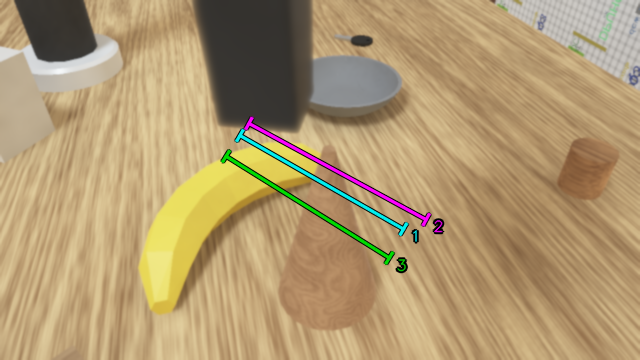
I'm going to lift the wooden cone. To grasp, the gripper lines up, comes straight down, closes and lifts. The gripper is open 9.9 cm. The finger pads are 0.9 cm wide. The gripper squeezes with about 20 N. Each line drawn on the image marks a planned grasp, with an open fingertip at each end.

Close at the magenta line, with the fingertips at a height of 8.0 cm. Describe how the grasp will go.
It's held firmly, and lifts cleanly.
